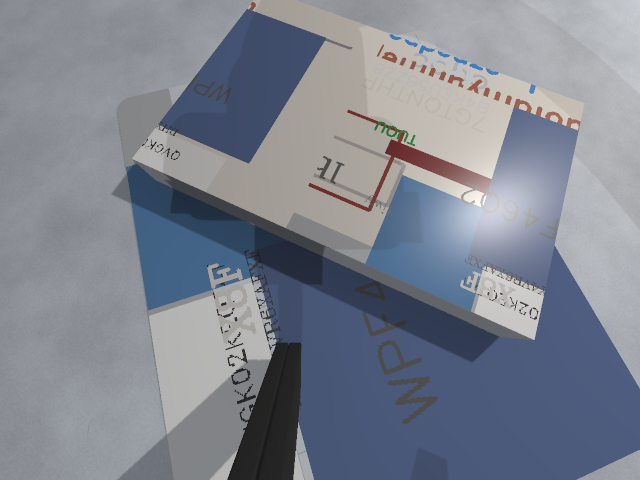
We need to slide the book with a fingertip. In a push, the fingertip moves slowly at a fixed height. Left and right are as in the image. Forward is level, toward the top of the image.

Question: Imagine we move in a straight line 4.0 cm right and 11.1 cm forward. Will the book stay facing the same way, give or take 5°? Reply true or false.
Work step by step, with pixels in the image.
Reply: The push goes from (288, 369) to (370, 142).
In the image, it goes mostly up.
The center of mass is at (367, 142).
The push's line passes through the center of mass.
Pushing up, through the center of mass, slides it with almost no turn.
Answer: true

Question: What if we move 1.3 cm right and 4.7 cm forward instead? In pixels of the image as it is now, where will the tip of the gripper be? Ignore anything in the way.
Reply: (320, 259)

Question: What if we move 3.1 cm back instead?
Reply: (285, 456)
